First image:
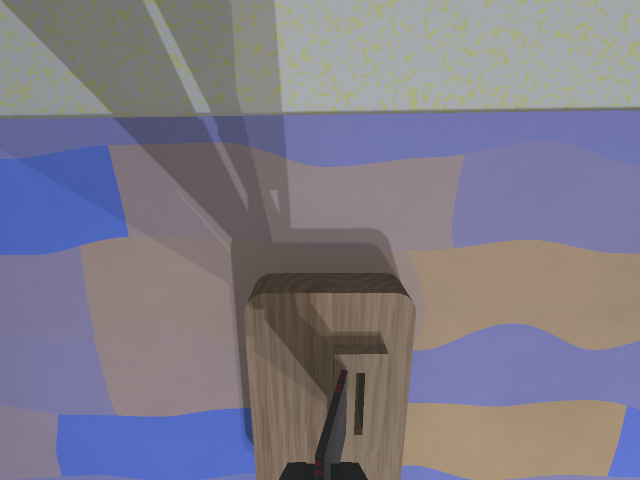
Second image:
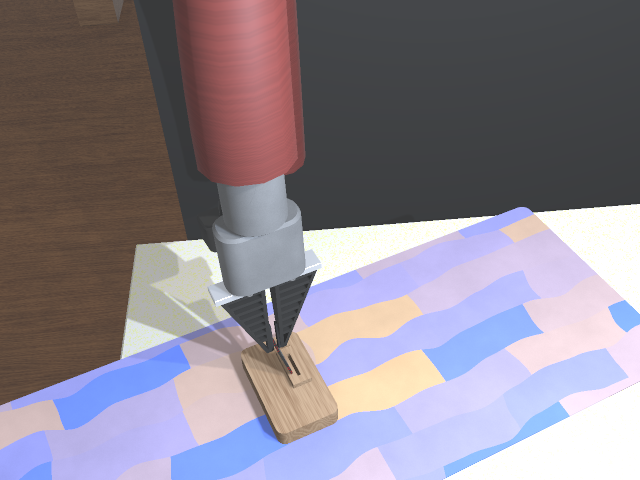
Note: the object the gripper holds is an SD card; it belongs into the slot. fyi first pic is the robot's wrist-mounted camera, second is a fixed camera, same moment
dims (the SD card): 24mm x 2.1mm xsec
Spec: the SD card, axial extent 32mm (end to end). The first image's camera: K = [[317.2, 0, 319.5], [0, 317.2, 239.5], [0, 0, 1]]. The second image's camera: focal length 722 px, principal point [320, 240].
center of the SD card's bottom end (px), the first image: [343, 402]
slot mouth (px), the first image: [359, 405]
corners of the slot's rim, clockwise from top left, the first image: [356, 373], [365, 373], [362, 435], [353, 435]
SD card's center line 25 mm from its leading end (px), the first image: [326, 472]
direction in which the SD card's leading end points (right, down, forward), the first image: [0.25, -0.21, 0.95]
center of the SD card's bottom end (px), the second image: [286, 363]
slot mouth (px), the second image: [293, 364]
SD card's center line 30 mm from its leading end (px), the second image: [275, 344]
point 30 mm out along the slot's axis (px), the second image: [291, 342]
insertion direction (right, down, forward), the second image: [0.03, 0.71, 0.70]
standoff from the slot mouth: 1.1 mm
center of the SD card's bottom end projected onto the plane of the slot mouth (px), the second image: [286, 364]
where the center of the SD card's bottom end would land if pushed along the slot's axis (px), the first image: [343, 400]
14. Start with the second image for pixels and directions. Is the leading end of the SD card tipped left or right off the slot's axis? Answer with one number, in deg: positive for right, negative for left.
15
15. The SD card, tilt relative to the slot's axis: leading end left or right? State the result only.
right
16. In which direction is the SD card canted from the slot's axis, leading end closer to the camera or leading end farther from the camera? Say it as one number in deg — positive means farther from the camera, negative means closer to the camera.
1
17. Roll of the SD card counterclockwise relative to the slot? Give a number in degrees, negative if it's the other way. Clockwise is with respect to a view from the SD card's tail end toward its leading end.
0
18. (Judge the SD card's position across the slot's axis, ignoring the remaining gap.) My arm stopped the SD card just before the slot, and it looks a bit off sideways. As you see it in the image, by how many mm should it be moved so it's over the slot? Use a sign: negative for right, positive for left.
-5.7 mm
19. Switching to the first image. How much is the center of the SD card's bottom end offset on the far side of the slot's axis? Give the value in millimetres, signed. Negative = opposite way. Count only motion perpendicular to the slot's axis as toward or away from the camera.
-2.8
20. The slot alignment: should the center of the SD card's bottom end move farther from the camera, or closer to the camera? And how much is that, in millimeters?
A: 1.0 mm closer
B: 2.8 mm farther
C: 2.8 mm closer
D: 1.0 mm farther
B
